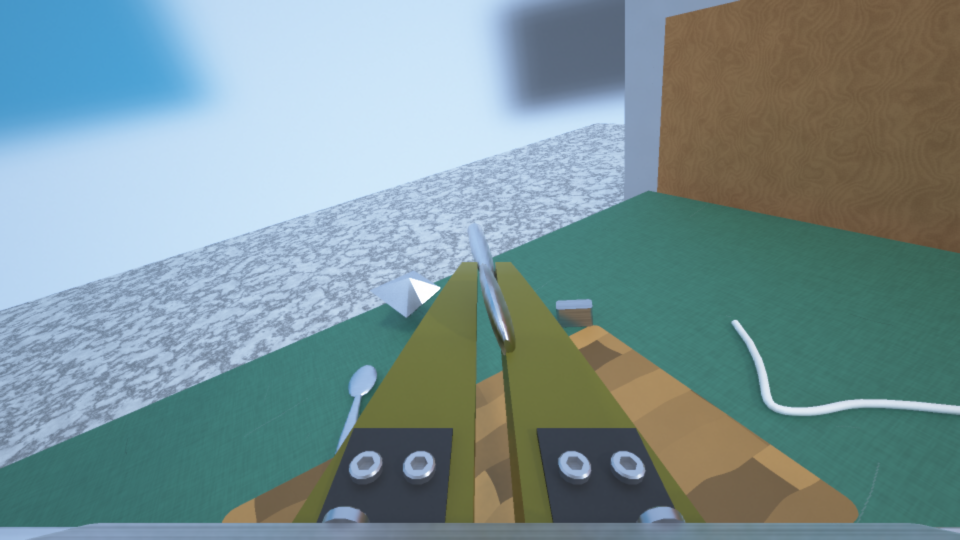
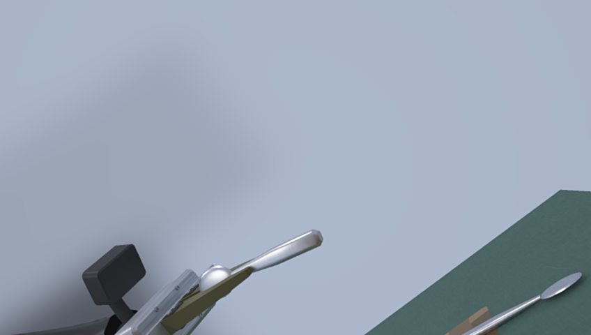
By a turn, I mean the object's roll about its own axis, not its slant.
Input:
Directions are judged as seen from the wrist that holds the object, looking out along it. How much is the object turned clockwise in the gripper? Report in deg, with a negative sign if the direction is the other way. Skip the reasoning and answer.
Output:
-18
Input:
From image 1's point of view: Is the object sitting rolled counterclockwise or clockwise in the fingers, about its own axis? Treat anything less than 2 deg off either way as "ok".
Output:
Counterclockwise
